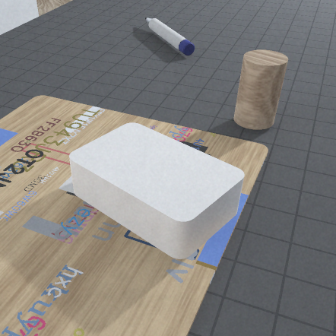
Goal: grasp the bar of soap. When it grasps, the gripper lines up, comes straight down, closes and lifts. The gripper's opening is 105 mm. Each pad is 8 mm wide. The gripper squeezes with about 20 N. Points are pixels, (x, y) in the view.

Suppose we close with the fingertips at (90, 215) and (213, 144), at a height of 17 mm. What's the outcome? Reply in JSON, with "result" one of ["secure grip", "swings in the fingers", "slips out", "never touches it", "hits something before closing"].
{"result": "secure grip"}
